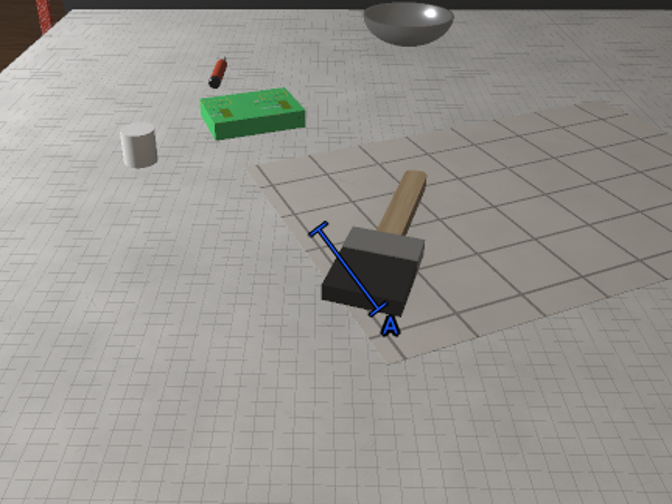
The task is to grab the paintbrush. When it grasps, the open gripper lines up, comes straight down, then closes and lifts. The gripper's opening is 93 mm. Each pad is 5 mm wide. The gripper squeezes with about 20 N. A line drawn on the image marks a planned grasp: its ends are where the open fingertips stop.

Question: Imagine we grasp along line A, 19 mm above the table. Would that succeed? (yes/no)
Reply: no
